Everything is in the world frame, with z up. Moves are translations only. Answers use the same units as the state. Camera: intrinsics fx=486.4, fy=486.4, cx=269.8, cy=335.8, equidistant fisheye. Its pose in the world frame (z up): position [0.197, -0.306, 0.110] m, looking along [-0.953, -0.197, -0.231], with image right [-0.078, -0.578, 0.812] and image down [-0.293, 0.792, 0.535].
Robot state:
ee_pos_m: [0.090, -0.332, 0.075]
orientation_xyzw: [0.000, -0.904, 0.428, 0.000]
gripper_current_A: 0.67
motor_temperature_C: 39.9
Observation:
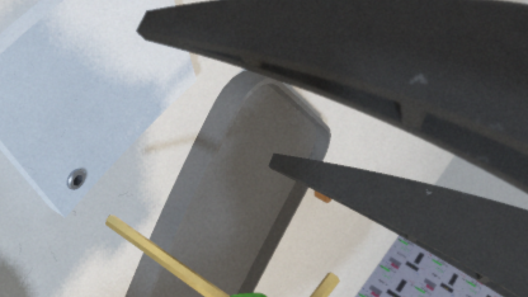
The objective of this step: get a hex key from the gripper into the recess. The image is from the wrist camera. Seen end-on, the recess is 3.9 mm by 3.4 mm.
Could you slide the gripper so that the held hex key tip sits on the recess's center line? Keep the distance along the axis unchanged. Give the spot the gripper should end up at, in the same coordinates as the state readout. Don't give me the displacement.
[0.090, -0.337, 0.075]
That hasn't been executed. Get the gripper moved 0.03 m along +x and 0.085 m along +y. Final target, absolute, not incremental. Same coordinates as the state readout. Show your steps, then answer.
Now at [0.090, -0.332, 0.075]
Move by [0.030, 0.085, 0.000]
x: 0.090 + 0.030 = 0.120
y: -0.332 + 0.085 = -0.247
z: 0.075 + 0.000 = 0.075
=> [0.120, -0.247, 0.075]
